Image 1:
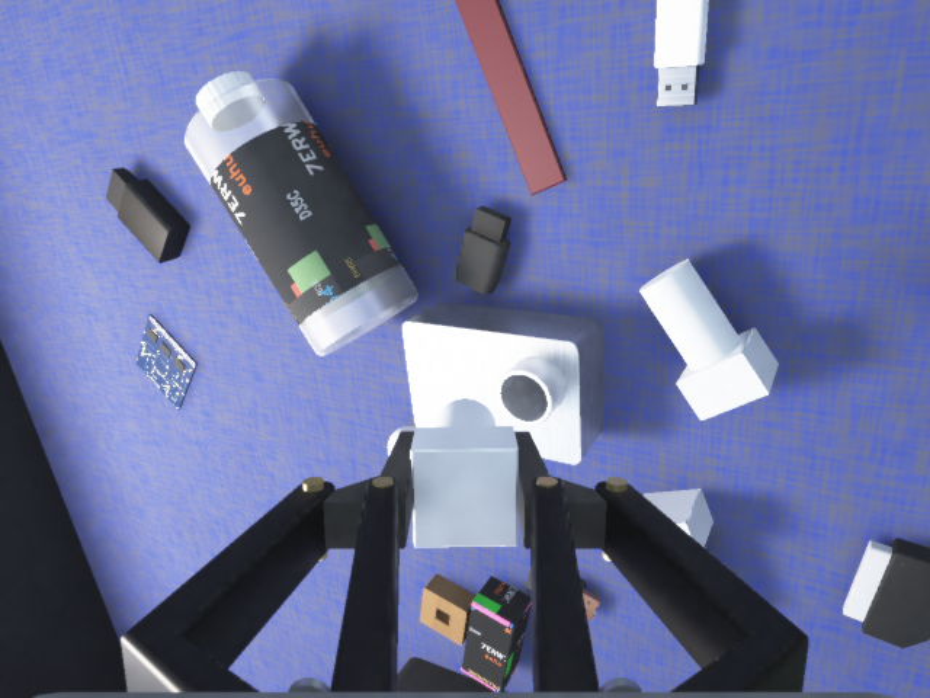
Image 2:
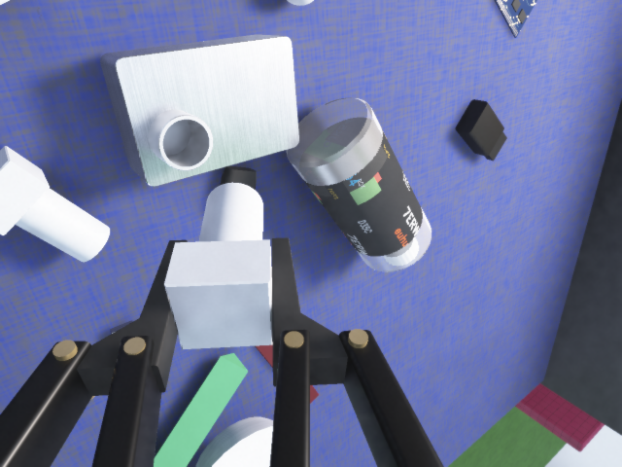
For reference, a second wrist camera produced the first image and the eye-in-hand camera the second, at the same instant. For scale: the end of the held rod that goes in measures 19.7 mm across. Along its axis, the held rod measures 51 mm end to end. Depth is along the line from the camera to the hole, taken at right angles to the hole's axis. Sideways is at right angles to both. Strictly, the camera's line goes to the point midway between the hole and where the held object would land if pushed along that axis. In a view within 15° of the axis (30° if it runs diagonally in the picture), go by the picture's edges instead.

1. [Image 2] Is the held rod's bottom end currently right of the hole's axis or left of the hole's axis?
left
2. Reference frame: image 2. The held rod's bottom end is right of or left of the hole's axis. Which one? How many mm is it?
left, 2 mm
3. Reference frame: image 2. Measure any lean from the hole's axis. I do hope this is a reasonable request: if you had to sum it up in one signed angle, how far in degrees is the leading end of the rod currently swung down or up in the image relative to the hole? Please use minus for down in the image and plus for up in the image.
+12°
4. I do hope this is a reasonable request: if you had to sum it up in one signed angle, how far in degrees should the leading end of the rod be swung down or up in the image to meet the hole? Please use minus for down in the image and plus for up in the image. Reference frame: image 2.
-12°
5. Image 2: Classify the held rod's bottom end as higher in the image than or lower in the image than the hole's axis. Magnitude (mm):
lower, 12 mm
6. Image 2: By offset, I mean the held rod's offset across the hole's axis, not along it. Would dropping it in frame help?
No
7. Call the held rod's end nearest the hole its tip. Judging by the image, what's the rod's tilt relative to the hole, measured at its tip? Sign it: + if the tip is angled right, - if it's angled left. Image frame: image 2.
30°
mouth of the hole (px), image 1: (523, 398)
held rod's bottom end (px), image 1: (465, 428)
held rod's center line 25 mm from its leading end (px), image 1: (465, 458)
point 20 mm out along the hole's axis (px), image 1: (498, 422)
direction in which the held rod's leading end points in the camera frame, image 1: [0.00, -0.22, 0.98]
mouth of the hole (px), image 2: (186, 143)
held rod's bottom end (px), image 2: (235, 206)
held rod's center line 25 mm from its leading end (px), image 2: (230, 253)
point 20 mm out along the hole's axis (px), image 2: (206, 154)
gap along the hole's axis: 46 mm
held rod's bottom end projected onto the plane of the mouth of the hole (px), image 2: (186, 172)
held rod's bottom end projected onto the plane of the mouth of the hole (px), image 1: (528, 370)
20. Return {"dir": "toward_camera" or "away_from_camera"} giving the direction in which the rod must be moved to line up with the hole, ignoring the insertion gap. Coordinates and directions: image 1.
{"dir": "away_from_camera"}
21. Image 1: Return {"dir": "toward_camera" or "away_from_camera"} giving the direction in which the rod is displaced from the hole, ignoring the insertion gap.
{"dir": "toward_camera"}
